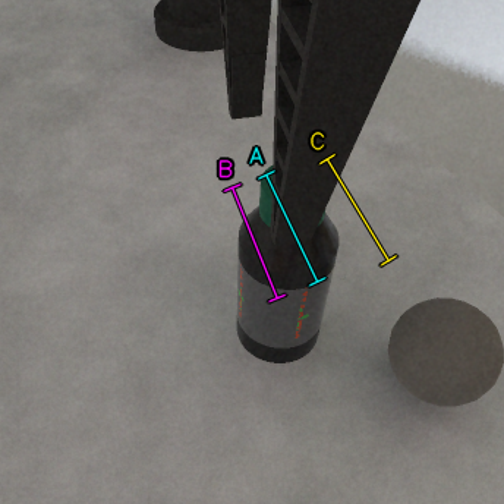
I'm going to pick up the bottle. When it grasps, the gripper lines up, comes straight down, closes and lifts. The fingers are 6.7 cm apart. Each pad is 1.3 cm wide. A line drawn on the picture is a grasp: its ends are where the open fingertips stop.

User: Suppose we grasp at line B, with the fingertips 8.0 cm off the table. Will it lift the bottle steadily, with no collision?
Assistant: No.
